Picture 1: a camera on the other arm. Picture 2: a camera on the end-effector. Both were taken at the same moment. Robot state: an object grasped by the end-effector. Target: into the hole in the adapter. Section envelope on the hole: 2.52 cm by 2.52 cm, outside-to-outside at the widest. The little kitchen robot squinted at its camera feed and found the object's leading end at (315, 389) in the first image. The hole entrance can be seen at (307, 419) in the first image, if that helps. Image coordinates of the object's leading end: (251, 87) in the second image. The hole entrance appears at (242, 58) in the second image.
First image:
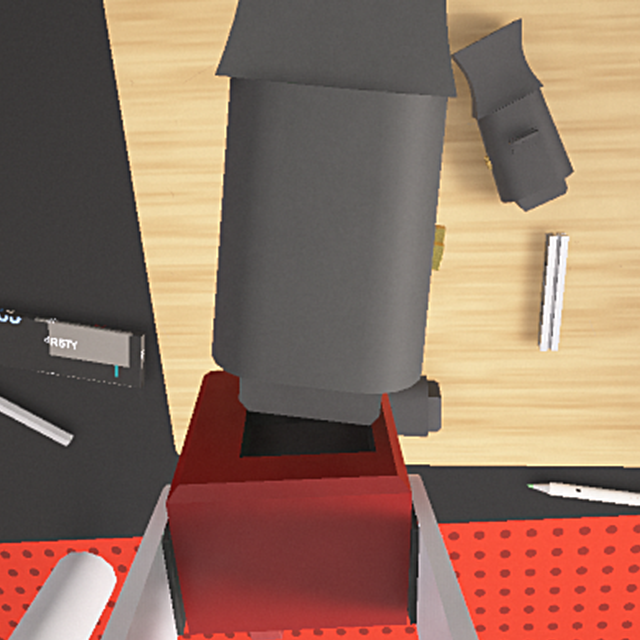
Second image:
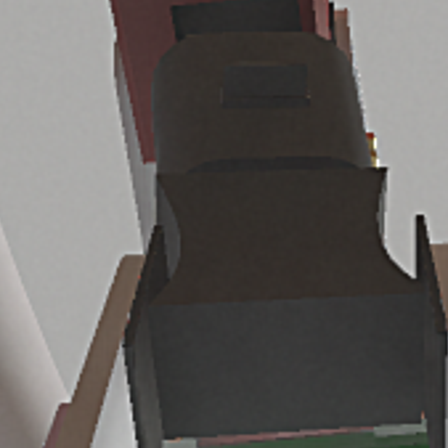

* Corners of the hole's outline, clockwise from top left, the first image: (249, 392), (364, 388), (376, 451), (239, 457)
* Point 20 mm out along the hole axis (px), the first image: (302, 327)
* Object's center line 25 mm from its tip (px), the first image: (326, 262)
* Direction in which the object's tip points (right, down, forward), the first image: [-0.08, 0.88, 0.47]
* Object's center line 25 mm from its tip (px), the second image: (260, 145)
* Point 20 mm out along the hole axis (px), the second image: (236, 100)
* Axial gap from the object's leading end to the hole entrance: 8.2 mm
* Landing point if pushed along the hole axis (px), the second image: (253, 70)
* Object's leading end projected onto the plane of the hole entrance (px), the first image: (317, 426)

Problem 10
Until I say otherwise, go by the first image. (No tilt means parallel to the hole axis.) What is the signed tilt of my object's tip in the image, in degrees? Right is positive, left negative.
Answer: -6.1°

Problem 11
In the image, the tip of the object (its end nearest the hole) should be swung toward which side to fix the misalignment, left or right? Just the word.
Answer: right

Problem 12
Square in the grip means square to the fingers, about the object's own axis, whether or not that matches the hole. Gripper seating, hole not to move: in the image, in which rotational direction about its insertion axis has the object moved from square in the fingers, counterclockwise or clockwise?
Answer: Clockwise

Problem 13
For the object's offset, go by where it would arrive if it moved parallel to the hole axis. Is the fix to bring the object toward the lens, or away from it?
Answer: Away from the lens, 2.8 mm.

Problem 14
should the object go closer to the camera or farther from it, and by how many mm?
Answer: farther from the camera, 2.8 mm

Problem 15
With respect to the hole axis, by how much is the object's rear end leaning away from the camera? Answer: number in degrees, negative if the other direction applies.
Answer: -0.7

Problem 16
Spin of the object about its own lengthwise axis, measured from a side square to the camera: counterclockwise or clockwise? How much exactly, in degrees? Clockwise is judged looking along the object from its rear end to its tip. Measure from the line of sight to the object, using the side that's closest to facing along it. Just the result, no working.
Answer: Clockwise, 4.4°

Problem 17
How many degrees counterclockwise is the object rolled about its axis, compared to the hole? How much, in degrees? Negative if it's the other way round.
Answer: -7.8

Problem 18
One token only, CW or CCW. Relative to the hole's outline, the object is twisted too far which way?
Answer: CW

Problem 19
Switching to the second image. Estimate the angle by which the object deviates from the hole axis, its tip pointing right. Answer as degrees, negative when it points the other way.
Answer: -6.1

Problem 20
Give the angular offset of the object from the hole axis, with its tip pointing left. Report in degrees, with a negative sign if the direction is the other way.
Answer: 6.1
